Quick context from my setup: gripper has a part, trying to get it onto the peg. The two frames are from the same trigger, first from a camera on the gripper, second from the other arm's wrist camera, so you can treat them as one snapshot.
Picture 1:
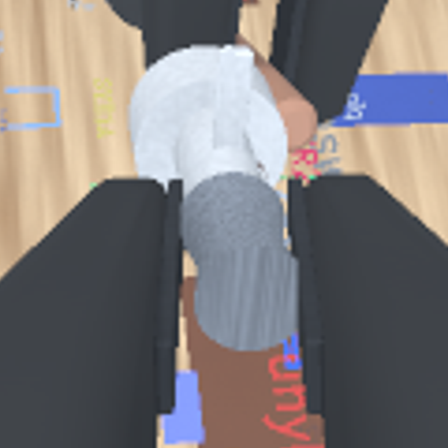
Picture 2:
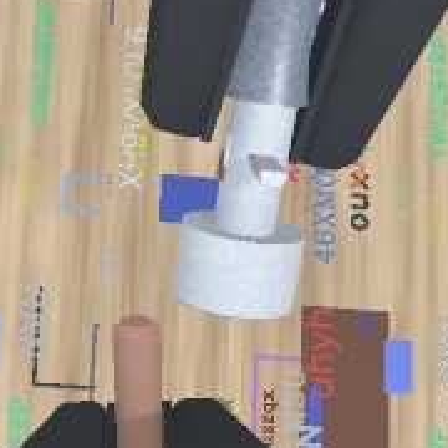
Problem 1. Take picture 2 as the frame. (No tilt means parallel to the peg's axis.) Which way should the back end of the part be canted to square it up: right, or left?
It should be canted left.
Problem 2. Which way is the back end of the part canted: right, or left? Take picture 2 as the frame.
It's canted right.
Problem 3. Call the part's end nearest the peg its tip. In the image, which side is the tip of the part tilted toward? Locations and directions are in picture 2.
Left
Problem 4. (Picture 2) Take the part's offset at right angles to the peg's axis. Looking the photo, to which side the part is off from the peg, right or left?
Right
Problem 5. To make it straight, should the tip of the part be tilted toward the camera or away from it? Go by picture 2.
The tip should be tilted 4° away from the camera.
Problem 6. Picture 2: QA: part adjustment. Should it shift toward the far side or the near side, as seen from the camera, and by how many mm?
Far side, 2.5 mm
